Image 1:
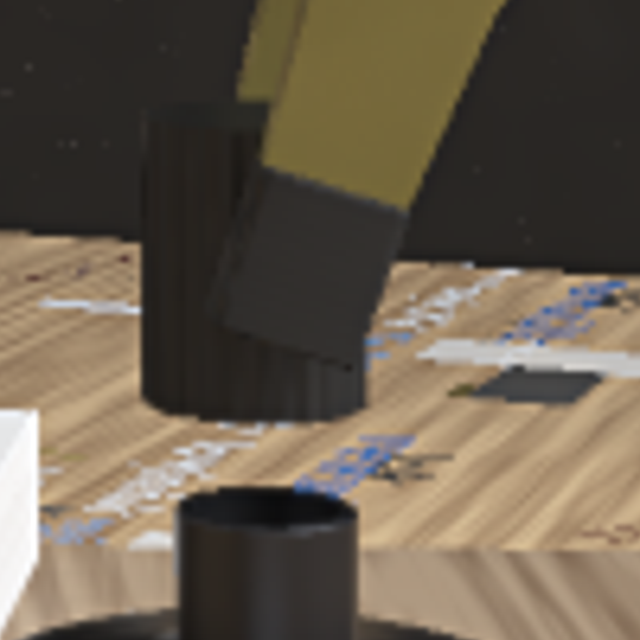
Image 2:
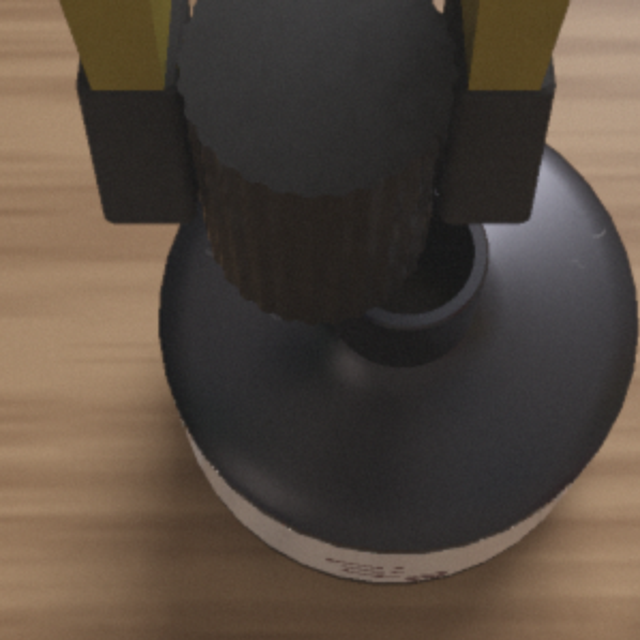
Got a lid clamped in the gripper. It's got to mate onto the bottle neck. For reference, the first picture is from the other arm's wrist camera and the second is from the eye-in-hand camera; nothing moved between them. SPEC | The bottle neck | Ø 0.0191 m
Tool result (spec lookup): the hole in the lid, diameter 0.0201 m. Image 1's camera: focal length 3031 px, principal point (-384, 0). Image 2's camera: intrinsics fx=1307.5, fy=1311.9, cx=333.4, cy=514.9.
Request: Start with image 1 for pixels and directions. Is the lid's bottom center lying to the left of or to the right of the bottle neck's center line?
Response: left
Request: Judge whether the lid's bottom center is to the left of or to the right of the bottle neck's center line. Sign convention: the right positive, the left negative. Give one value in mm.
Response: -1.2
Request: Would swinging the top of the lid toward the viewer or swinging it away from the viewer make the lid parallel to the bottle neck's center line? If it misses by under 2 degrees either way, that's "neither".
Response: neither
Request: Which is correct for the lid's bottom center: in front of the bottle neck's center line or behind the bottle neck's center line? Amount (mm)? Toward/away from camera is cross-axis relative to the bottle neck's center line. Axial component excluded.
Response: 10.4 mm behind
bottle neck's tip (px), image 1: (265, 507)
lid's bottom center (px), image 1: (254, 400)
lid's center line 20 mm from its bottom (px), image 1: (253, 218)
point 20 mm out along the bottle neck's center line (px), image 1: (265, 320)
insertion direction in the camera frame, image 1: [0.02, 1.00, 0.09]
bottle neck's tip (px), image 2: (407, 250)
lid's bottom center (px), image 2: (317, 219)
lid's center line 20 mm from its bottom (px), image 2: (317, 130)
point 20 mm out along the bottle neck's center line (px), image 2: (419, 172)
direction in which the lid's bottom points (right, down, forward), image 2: [-0.01, 0.20, 0.98]
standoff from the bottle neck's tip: 9.1 mm
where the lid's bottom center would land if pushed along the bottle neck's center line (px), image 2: (318, 252)
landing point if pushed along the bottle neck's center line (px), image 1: (254, 482)
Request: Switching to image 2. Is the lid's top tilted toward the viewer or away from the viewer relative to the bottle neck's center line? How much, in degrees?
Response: 0 degrees
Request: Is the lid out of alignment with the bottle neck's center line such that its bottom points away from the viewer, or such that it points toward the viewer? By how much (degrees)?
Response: 0 degrees
